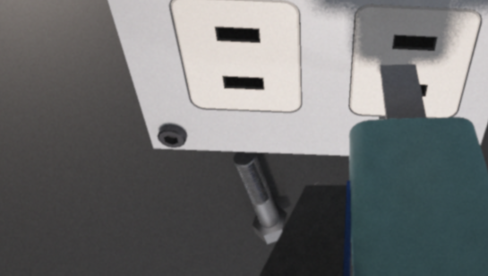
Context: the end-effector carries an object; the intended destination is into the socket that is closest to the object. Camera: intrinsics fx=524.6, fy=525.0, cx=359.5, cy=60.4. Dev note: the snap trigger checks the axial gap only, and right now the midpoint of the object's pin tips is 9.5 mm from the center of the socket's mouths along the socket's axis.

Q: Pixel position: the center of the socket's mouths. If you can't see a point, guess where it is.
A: [410, 67]

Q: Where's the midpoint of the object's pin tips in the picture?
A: [396, 92]

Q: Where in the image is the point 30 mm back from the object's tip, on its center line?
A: [417, 237]

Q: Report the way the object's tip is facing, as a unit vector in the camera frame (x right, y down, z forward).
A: [-0.05, -0.63, 0.78]

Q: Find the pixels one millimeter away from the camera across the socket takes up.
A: 3.7

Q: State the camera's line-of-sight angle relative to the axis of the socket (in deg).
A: 42.1°

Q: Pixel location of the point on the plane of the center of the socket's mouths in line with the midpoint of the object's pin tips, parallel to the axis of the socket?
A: [393, 59]

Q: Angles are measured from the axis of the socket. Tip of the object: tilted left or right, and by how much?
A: Left by 3.0°

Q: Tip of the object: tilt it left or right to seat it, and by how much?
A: Right by 3.0°

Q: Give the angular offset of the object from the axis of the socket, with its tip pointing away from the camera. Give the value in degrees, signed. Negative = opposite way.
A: 1.7

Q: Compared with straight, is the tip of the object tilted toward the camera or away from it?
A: The tip is tilted 1.7° away from the camera.

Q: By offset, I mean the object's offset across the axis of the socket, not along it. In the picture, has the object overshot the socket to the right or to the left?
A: It has overshot to the left.

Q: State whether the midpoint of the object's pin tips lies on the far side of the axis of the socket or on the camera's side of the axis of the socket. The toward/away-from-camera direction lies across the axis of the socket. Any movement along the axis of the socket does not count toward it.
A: camera's side

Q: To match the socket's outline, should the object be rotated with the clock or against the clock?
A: with

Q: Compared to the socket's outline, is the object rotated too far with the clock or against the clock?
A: against
